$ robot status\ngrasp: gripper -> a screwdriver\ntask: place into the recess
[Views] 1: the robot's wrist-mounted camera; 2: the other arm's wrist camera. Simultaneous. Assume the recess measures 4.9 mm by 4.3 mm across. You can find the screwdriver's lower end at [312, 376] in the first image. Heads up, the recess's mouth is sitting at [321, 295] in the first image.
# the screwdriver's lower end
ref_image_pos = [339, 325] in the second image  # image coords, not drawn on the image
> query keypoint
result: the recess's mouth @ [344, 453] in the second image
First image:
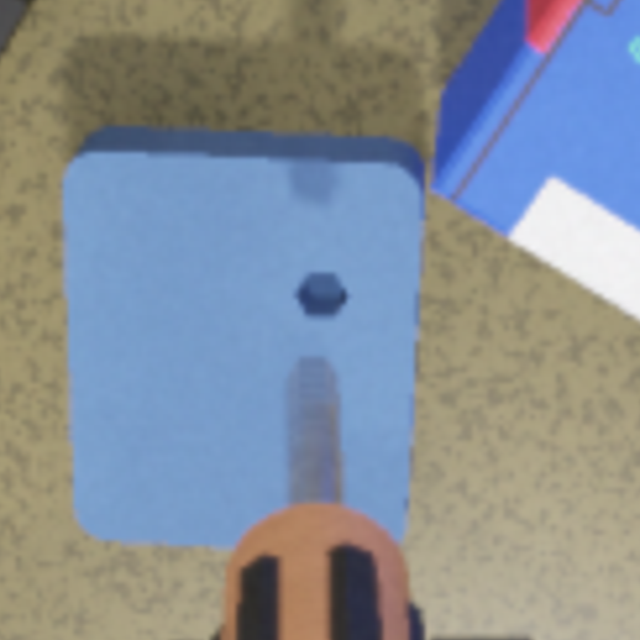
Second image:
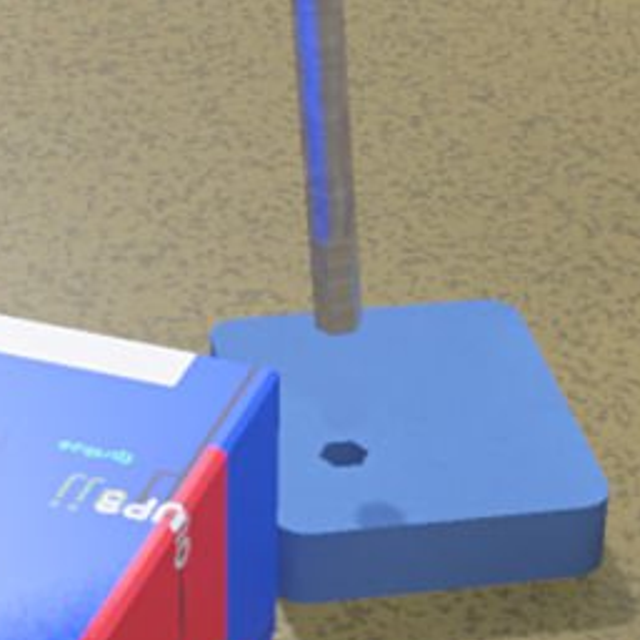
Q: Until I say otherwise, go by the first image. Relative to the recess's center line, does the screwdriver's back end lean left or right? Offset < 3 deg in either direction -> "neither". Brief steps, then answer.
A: Leading end at [312, 376]
30 mm back along its center line: [315, 535]
If it were straight, that would be at [280, 533]
The difference has a component of 35.2 px right
At about 13.52 px/mm, that's 35.2 / 13.52 = 2.6 mm
Its back end leans asin(2.6 / 30) = 5° that way, so its leading end points left
Answer: right
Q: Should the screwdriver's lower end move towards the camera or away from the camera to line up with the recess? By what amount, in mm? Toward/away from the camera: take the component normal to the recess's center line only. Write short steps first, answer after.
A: The first image: leading end at [312, 376], recess at [321, 295]
The second image: leading end at [339, 325], recess at [344, 453]
Let g be the gap along the axis, d the offset away from the first image's camera, and s the offset to the right in the first image
s ≈ 0.7 mm
In the first image it looks 6.8 mm out along the axis: 0.36 g + 0.93 d = 6.8
In the second image it looks 11.6 mm out along the axis: 0.84 g + 0.54 d - 0.03 s = 11.6
Solving: g = 12.2 mm, d = 2.6 mm
Answer: 2.6 mm towards
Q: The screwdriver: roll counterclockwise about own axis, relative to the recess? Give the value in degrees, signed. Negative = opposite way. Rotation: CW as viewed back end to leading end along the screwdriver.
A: 2
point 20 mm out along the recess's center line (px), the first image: [302, 382]
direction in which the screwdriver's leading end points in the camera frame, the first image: [0.01, -0.51, 0.86]
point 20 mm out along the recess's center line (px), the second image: [350, 263]
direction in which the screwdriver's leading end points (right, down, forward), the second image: [0.03, 0.77, 0.64]
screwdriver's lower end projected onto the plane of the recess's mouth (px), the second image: [335, 438]
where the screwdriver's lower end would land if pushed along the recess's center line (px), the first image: [323, 323]
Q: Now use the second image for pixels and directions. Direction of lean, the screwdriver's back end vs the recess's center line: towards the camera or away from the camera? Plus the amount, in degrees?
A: 1 deg towards
